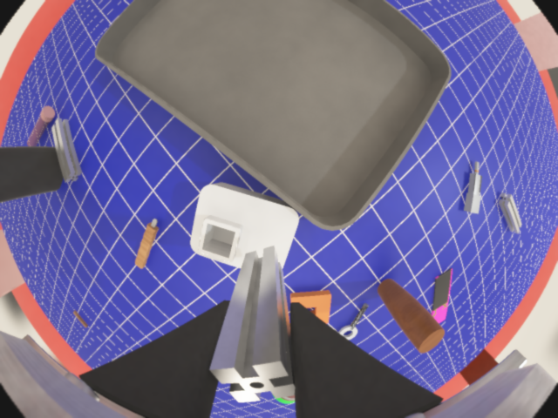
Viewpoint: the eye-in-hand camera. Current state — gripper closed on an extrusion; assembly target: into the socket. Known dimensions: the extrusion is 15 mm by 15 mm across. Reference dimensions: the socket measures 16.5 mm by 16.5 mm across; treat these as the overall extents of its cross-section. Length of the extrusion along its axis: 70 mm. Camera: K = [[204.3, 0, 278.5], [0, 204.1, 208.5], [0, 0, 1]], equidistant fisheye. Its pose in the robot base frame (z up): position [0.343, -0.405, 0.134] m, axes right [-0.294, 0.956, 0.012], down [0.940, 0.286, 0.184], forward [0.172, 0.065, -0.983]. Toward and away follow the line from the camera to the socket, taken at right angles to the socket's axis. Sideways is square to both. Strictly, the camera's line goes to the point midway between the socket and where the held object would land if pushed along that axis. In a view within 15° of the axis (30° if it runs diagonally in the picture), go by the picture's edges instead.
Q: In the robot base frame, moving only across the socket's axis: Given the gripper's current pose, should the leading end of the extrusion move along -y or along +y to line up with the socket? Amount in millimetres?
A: -y, 27.4 mm
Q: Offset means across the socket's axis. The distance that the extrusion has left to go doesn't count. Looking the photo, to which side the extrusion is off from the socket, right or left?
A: Right
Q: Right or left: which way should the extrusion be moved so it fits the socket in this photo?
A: left
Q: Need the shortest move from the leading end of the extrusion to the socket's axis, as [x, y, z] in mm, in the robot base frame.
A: [0.5, -27.4, 0.0]
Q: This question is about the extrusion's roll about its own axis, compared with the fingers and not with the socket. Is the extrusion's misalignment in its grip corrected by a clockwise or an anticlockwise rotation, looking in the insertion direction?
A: Clockwise
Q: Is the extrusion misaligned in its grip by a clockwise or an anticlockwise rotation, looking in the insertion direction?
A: Anticlockwise
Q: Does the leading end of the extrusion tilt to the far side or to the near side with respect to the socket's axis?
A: far side
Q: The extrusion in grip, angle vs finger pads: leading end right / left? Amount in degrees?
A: left, 2°
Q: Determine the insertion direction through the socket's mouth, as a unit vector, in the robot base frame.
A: [0.00, 0.00, -1.00]
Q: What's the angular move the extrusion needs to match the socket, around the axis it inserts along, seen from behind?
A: 34 degrees clockwise
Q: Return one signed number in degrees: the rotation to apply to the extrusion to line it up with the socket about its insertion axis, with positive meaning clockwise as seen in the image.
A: 34
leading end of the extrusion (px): [264, 262]
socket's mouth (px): [218, 241]
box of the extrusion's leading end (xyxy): [245, 245, 282, 278]
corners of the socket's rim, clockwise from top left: [207, 223], [235, 232], [229, 258], [202, 249]
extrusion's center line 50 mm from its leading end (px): [259, 329]
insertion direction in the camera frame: [-0.01, -0.18, 0.98]
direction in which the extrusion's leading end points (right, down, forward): [-0.04, -0.15, 0.99]
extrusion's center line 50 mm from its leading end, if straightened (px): [255, 333]
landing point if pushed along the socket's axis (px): [265, 254]
